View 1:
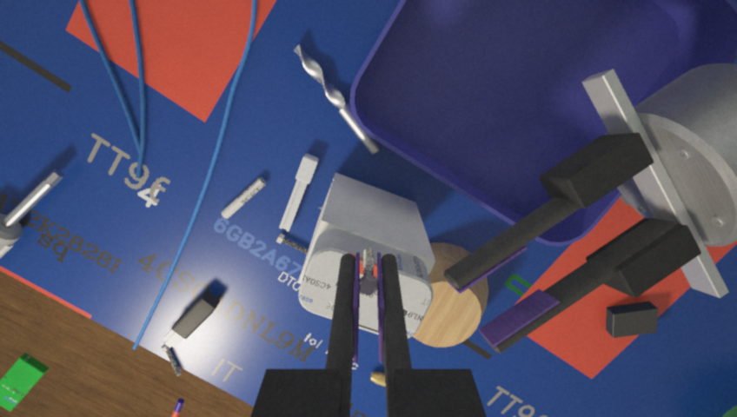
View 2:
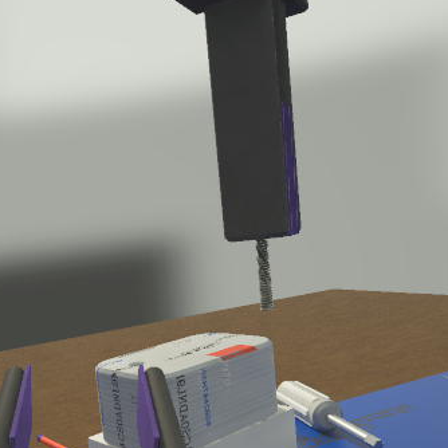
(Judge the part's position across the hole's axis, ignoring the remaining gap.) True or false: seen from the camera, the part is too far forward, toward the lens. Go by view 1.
True
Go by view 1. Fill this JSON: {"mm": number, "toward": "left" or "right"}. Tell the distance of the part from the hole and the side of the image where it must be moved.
{"mm": 12.7, "toward": "right"}
